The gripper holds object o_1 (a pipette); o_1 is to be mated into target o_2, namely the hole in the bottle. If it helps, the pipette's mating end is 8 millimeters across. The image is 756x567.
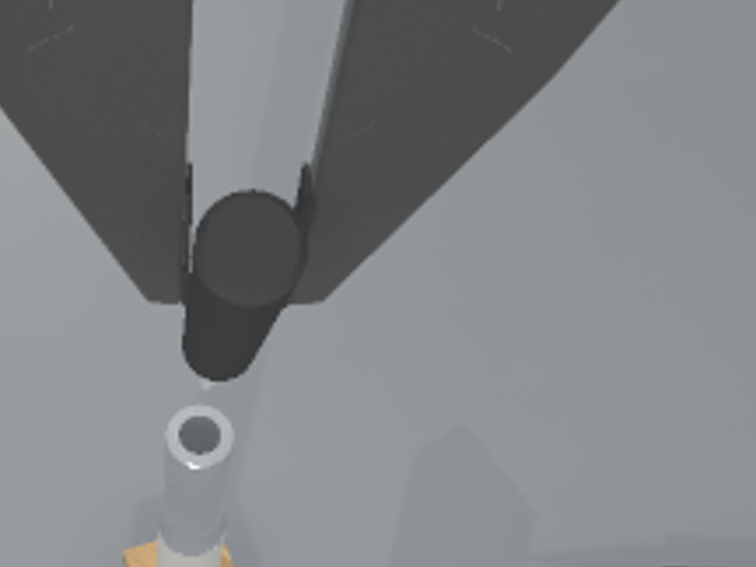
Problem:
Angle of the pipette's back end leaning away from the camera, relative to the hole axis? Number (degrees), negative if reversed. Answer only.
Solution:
-20
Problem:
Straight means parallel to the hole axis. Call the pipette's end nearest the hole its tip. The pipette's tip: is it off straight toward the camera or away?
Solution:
Away, by 20°.
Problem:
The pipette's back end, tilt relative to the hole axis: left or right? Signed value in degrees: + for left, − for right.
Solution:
-2
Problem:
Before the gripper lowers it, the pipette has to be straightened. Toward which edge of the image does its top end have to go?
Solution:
Left
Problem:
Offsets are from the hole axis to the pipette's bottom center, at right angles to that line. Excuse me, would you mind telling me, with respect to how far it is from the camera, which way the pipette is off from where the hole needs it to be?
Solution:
Too near the camera
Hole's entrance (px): (199, 434)
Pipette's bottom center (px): (205, 386)
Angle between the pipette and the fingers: 20 deg
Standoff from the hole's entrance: 33 mm
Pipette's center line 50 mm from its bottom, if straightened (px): (219, 234)
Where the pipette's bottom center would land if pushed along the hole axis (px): (199, 453)
